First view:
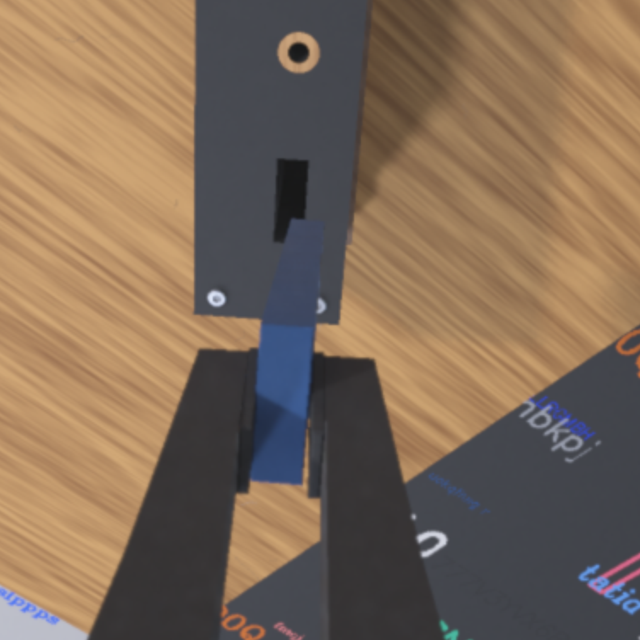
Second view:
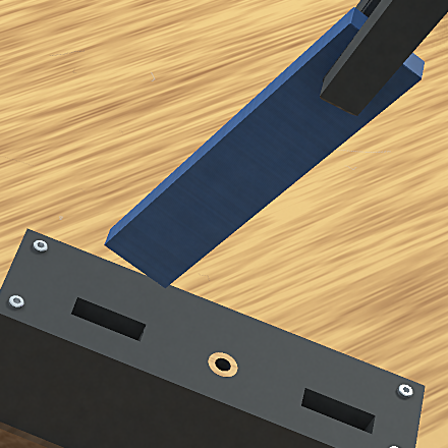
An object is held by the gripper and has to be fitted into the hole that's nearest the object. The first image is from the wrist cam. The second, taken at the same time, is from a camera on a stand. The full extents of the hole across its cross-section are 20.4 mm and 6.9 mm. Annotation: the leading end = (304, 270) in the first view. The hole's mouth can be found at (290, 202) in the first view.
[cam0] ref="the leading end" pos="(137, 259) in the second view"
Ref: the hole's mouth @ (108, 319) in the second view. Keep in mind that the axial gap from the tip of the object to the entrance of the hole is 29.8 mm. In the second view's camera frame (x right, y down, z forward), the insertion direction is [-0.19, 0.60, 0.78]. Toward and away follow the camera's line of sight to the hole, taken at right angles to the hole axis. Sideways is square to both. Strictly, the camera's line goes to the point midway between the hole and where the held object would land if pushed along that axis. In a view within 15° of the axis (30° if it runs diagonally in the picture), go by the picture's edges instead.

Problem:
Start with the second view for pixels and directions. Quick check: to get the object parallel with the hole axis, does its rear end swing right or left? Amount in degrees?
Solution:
19° left

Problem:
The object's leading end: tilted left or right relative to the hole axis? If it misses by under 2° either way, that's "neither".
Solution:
Left

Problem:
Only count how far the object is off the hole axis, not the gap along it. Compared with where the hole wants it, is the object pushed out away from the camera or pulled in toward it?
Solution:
Pulled in

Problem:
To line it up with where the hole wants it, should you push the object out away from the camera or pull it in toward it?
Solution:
Push out

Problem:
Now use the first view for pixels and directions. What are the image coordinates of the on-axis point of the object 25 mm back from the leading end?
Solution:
(300, 295)

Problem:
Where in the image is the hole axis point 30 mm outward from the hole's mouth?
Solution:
(281, 268)

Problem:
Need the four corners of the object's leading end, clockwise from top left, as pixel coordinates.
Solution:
(291, 218), (324, 221), (317, 320), (285, 318)

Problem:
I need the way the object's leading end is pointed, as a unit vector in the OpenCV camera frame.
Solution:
[0.07, -0.24, 0.97]

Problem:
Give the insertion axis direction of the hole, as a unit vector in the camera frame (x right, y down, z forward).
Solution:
[0.08, -0.53, 0.84]

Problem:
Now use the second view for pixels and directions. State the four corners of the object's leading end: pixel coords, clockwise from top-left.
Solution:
(109, 229), (170, 272), (164, 288), (103, 245)

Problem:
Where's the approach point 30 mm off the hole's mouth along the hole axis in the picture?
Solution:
(141, 247)

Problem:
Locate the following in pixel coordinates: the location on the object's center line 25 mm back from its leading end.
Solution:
(197, 207)

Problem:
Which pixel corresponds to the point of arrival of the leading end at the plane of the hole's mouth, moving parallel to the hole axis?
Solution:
(104, 330)

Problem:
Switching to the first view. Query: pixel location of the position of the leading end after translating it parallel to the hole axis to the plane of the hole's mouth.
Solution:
(311, 203)

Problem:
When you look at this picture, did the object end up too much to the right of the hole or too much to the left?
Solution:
right

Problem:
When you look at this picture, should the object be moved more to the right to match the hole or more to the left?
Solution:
left
